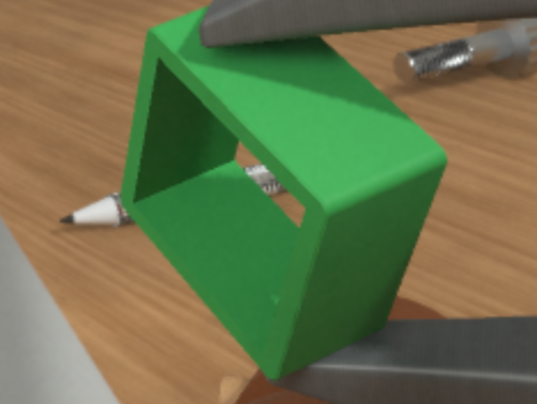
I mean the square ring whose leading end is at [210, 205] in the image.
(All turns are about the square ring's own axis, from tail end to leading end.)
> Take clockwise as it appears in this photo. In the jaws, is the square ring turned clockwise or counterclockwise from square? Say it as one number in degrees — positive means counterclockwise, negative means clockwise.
-29
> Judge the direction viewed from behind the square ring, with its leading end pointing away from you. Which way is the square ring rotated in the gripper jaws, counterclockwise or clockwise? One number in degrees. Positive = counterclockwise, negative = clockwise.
29
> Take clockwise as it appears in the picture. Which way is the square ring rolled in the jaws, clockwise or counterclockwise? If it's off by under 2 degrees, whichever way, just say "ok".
Clockwise
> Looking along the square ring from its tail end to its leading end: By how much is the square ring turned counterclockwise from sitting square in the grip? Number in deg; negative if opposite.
29
